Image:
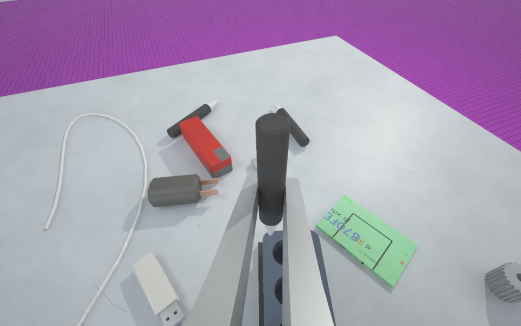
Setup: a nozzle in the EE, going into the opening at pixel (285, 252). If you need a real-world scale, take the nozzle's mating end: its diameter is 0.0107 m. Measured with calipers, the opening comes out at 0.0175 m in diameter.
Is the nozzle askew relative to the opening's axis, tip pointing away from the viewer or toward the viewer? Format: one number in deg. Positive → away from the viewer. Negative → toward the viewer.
-3
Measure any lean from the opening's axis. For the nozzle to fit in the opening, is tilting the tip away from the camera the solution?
Yes
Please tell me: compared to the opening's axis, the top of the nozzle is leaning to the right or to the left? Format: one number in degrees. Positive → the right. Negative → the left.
-1
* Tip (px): (270, 233)
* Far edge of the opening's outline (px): (286, 239)
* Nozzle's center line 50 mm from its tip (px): (271, 176)
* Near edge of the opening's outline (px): (284, 265)
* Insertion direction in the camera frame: [0.00, 0.67, 0.74]
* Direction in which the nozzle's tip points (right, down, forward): [0.01, 0.71, 0.71]
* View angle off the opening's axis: 23°
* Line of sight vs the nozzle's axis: 29°
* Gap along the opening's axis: 25 mm
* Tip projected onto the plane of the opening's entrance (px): (269, 251)
